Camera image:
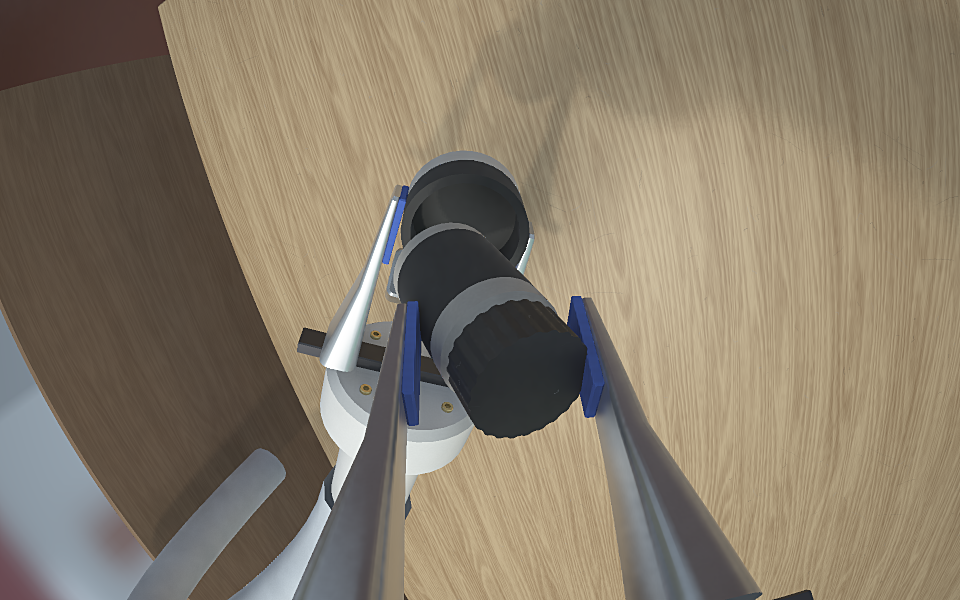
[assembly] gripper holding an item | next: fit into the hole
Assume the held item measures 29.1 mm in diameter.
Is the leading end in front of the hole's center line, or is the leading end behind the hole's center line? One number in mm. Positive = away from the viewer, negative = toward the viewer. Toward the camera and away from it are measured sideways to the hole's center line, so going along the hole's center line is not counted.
-0.6

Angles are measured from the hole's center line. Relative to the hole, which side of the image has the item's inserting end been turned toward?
Left

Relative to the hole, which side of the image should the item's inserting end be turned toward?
Right

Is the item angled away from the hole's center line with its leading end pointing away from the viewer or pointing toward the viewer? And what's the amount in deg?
1 deg away
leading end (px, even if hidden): (442, 268)
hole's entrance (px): (465, 234)
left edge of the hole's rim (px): (410, 235)
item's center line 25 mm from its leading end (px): (476, 314)
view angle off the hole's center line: 26 deg

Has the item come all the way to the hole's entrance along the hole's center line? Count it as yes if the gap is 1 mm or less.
no
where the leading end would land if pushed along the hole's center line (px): (443, 233)
